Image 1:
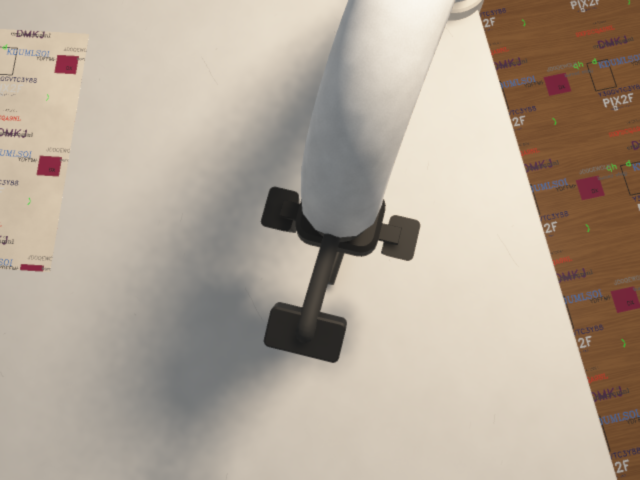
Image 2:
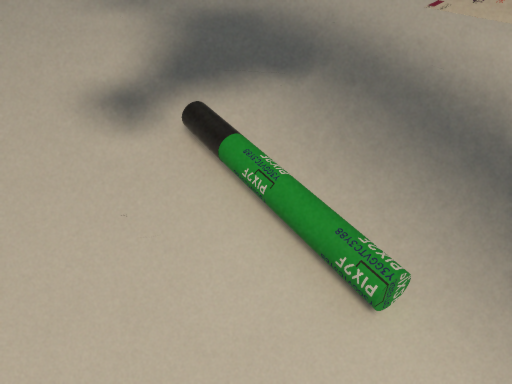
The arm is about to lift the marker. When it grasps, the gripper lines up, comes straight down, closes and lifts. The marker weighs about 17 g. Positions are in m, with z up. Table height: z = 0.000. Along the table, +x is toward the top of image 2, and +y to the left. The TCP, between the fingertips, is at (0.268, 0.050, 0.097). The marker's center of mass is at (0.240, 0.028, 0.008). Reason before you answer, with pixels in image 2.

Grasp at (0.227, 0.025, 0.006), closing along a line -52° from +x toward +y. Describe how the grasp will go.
Open fingertips: (185, 252) and (347, 165)
Their height above the table: 0.006 m
Way in: clear.
The fingers overlap it by 0.010 m from their tips.
Width at the pads: 0.016 m
Once gripped, the pads press on it head-on.
Weight: about 17 g
Center of mass: (267, 180), 0.012 m horizontally from the middle of where it's gripped
The pads can hold that.
Answer: It's held firmly, and lifts cleanly.
